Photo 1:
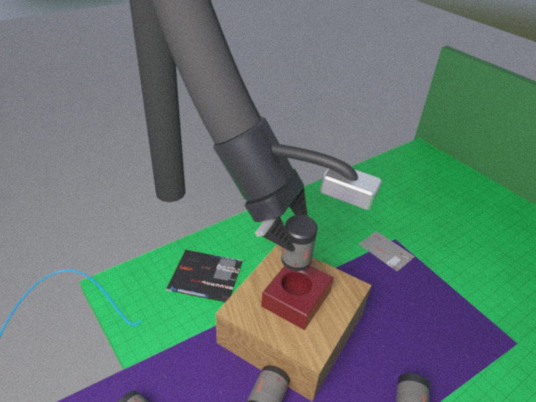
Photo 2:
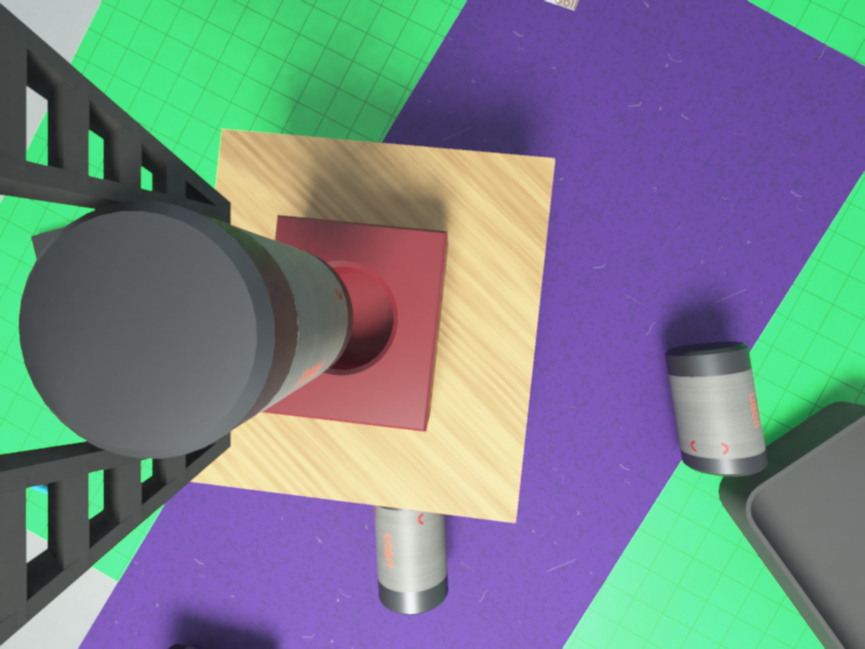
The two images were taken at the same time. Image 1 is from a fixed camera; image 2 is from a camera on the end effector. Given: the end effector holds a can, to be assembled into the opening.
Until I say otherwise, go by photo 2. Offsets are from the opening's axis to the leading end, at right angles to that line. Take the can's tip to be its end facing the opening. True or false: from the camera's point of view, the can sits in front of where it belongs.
False

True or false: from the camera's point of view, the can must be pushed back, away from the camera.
False

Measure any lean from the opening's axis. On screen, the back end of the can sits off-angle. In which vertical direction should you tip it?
Up

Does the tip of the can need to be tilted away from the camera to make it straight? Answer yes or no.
no

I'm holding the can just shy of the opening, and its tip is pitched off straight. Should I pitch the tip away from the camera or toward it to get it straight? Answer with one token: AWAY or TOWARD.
TOWARD
